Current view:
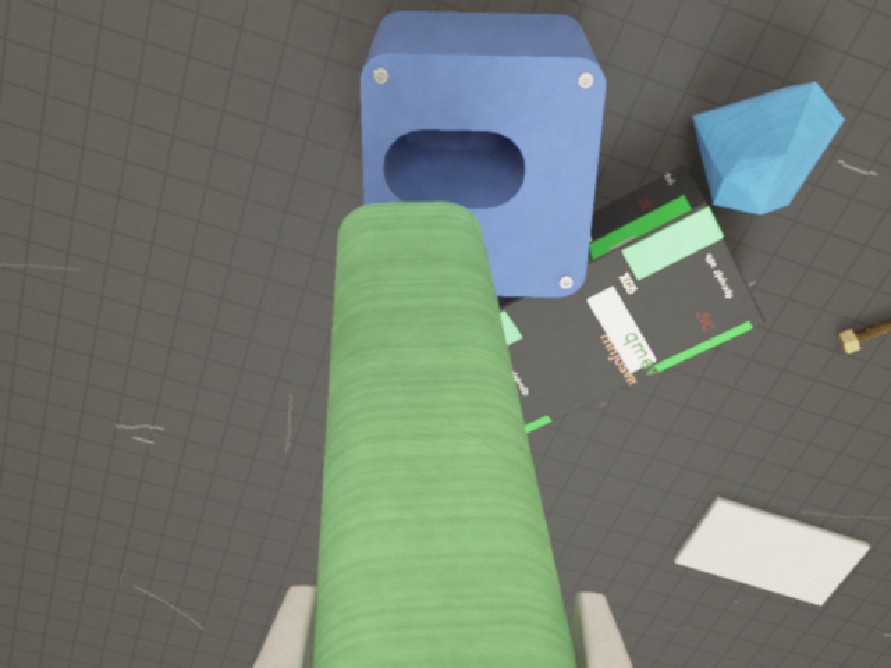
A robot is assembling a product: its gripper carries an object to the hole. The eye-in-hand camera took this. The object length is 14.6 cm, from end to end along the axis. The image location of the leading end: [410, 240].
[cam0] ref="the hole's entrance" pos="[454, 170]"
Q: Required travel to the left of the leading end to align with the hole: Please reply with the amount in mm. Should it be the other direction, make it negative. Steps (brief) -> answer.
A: Leading end at [410, 240], hole at [454, 170]
Gap along the axis ≈ 15.4 mm
Pushed straight in, it lands at [413, 216]
Its miss has a component of 37.0 px to the left
Scale that way ≈ 3.62 px/mm
Offset = 37.0 / 3.62 = 10.2 mm
Answer: -10.2
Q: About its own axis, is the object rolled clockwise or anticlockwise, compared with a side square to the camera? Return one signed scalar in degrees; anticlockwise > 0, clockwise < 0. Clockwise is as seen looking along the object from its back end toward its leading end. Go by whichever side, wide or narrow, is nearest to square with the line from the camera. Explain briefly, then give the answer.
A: Across its leading end, its midline runs from [338, 241] to [482, 238]
Square to the camera, that would run from [338, 245] to [482, 234]
So it's rolled about 4° clockwise
Answer: -4
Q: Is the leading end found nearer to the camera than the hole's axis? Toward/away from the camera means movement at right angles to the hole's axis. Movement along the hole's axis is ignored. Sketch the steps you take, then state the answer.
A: Leading end at [410, 240], hole at [454, 170]
Gap along the axis ≈ 15.4 mm
Pushed straight in, it lands at [413, 216]
Its miss has a component of 49.7 px further from the camera
Scale that way ≈ 3.38 px/mm
Offset = 49.7 / 3.38 = 14.7 mm
Answer: no
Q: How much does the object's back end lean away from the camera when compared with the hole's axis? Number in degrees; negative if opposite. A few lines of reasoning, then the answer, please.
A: Leading end at [410, 240]
50 mm back along its center line: [419, 350]
If it were straight, that would be at [398, 339]
The difference has a component of 10.4 px further from the camera
At about 3.86 px/mm, that's 10.4 / 3.86 = 2.7 mm
Its back end leans asin(2.7 / 50) = 3° that way, so its leading end points nearer to the camera
Answer: 3
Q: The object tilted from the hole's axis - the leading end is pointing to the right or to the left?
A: left
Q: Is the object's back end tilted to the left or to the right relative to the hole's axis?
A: right
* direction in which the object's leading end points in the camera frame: [-0.07, -0.57, 0.82]
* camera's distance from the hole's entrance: 24.9 cm
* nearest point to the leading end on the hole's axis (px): [453, 191]
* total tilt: 6°
